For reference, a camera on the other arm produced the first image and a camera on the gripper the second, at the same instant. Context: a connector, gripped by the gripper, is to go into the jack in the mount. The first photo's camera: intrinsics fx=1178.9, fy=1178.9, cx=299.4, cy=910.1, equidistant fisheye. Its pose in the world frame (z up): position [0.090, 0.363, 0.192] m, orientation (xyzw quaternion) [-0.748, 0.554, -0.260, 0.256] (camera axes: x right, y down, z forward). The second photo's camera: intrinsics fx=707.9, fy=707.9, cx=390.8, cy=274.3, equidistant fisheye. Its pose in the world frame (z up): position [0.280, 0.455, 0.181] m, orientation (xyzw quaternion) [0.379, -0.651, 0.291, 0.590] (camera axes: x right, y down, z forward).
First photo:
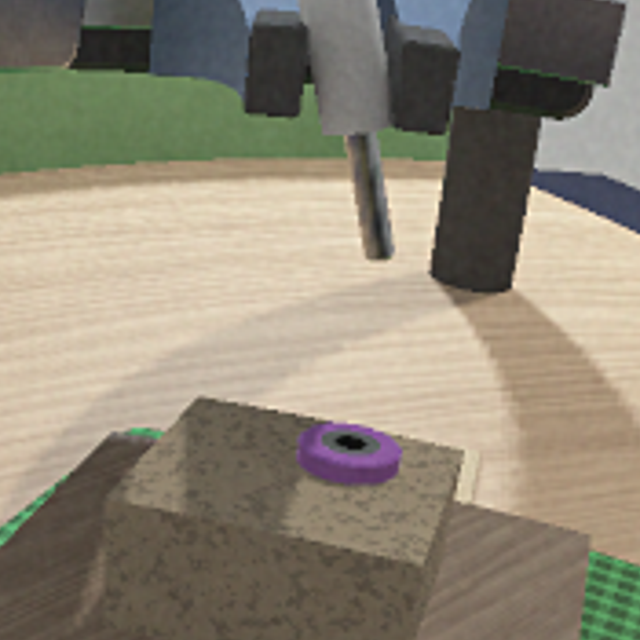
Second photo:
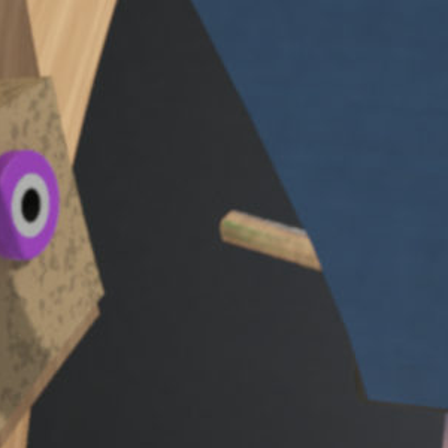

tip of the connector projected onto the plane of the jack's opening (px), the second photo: (37, 216)
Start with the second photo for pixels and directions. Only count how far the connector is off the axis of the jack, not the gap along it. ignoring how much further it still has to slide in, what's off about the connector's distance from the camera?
it's too far
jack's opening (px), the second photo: (30, 205)
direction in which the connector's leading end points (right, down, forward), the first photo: [0.17, 0.66, 0.74]
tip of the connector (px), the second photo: (227, 225)
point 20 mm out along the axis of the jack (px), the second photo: (161, 210)
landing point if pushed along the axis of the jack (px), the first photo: (352, 449)
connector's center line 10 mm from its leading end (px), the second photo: (299, 247)
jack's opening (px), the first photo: (350, 442)
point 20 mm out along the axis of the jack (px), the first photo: (369, 311)
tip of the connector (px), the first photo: (380, 259)
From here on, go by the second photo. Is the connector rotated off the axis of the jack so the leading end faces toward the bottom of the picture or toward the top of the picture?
up
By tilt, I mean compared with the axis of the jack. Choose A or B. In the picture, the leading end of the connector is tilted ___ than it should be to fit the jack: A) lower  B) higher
B
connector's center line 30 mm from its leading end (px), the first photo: (343, 36)
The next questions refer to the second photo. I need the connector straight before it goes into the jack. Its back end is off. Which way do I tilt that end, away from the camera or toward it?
Away from the camera.
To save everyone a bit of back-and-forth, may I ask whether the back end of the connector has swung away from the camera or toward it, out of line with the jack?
Toward
